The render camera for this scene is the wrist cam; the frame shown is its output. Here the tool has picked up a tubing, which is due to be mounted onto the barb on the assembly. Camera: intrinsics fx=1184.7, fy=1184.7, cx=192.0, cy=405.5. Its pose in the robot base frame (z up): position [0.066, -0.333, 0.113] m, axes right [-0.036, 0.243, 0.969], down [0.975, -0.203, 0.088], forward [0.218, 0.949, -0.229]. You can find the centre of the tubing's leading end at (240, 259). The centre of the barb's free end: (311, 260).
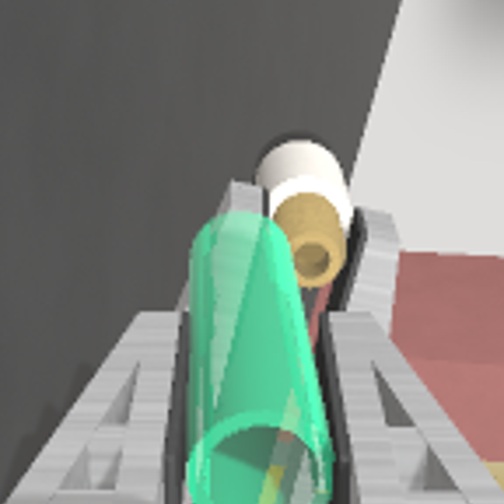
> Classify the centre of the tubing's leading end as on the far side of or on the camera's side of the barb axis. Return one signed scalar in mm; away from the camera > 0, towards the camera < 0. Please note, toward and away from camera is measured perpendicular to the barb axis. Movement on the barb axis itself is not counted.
-1.2
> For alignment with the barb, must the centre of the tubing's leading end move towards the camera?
no
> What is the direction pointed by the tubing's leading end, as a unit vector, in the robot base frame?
[-0.25, 0.94, -0.24]
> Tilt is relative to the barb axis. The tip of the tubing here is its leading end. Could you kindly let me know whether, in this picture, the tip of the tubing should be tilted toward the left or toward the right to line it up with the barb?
The tip should be tilted toward the right.
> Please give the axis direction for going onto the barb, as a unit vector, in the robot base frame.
[-0.25, 0.94, -0.21]
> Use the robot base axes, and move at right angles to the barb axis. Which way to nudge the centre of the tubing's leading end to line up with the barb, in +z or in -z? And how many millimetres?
+z, 8.9 mm
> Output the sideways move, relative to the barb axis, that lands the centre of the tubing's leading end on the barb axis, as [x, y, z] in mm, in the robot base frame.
[-0.1, 2.0, 8.9]
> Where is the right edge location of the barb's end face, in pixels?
(340, 257)
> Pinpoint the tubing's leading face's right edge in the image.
(291, 253)
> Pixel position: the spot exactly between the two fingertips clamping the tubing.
(253, 356)
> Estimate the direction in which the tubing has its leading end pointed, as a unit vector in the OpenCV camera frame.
[0.00, -0.45, 0.89]
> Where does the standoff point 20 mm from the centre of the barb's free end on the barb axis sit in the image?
(321, 321)
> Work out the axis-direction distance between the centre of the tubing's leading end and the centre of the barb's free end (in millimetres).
0.3 mm
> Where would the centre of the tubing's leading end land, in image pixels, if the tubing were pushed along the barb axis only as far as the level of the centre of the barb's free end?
(240, 258)
